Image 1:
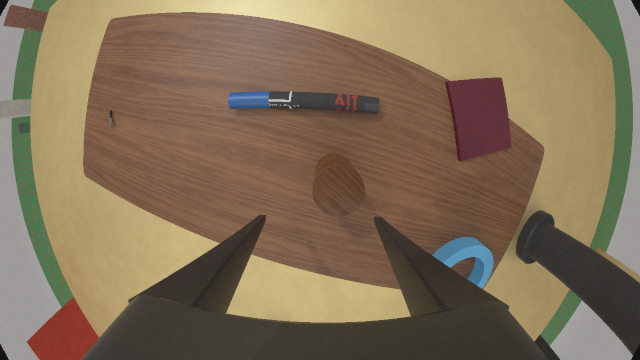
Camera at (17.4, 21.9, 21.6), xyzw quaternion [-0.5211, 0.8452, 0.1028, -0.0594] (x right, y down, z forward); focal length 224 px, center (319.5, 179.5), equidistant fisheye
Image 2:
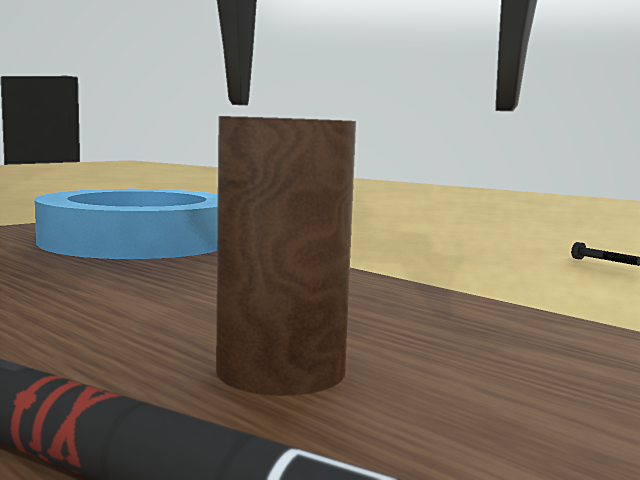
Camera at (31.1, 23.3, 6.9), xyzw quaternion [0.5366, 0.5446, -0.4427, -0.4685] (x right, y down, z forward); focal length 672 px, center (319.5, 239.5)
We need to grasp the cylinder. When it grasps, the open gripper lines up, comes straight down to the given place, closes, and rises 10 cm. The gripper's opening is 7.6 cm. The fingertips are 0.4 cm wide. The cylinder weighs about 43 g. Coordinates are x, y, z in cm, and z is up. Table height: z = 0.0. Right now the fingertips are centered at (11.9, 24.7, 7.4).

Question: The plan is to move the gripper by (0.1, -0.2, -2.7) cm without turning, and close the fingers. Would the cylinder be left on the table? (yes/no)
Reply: yes

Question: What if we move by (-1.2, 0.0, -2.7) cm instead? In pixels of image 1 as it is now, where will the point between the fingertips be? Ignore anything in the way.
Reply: (326, 217)

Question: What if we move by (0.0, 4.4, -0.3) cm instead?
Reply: (268, 240)

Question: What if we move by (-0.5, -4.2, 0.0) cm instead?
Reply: (378, 198)

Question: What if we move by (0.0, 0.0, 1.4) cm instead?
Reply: (319, 227)

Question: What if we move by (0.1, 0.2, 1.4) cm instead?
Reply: (316, 228)

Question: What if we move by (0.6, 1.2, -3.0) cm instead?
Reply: (304, 203)

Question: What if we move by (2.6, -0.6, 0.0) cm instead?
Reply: (309, 182)

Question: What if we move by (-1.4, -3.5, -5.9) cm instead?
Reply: (359, 190)
